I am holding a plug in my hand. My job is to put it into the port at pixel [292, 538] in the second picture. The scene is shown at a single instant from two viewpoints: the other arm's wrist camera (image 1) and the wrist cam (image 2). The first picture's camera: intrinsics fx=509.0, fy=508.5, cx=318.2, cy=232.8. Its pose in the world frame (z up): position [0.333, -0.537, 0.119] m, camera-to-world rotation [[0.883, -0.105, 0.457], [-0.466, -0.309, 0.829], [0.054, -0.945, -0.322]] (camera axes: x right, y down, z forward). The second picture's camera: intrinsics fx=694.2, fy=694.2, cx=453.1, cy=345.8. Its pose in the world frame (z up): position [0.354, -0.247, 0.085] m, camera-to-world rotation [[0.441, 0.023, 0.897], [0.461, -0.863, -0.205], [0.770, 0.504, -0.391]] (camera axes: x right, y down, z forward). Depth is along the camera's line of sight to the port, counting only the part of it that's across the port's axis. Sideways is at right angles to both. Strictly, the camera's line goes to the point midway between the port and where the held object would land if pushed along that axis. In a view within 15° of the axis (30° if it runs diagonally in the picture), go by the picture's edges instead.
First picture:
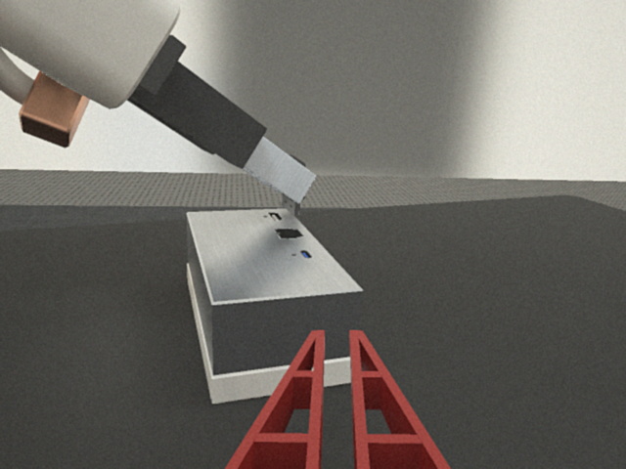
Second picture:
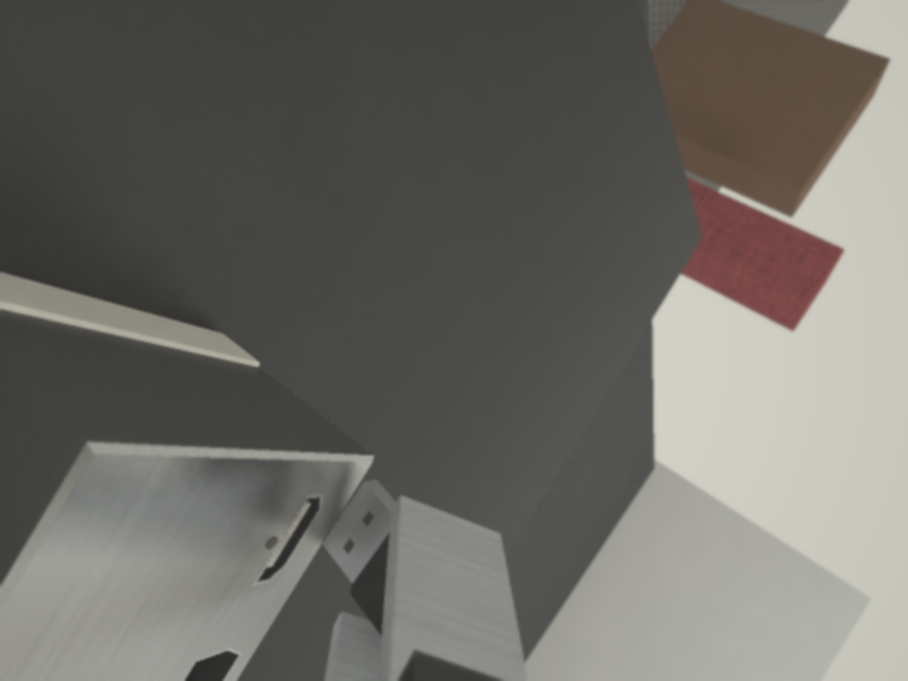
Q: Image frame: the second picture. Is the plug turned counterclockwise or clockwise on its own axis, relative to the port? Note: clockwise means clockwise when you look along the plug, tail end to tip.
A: Counterclockwise
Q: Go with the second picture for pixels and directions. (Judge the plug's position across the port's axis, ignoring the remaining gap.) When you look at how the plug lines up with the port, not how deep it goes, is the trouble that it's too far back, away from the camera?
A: Yes
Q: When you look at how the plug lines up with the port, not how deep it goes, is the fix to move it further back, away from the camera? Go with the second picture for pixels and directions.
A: No
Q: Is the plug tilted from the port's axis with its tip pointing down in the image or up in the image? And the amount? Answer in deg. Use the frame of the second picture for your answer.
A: 10° up
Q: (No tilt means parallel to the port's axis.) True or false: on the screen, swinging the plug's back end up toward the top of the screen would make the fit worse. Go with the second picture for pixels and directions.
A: False
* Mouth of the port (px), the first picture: (275, 216)
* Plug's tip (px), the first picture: (291, 210)
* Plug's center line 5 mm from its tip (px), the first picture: (291, 201)
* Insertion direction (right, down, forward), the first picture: [-0.05, 0.95, 0.32]
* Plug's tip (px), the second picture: (351, 509)
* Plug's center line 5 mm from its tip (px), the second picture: (370, 532)
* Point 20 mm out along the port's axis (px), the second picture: (392, 628)
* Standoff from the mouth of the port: 1.3 mm
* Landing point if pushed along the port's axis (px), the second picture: (346, 504)
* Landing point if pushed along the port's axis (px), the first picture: (291, 212)
